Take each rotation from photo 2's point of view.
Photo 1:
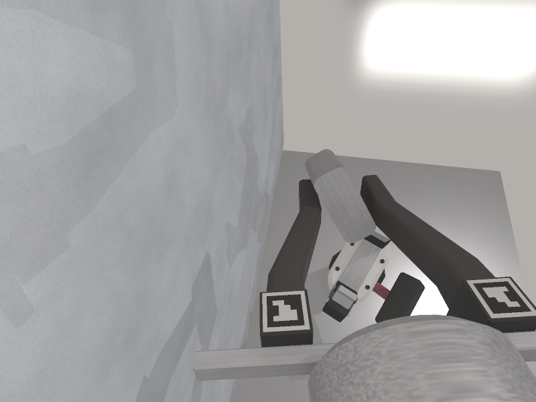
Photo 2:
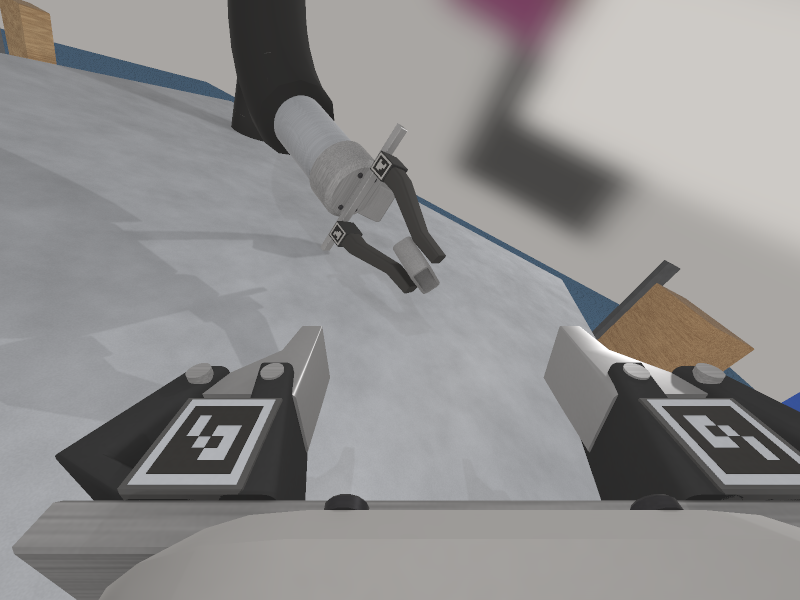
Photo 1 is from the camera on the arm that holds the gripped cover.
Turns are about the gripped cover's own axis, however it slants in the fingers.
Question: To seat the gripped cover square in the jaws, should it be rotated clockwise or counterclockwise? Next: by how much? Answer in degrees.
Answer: counterclockwise, 27.1 degrees

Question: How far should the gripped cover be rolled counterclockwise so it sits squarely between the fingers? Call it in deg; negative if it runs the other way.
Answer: +27.1
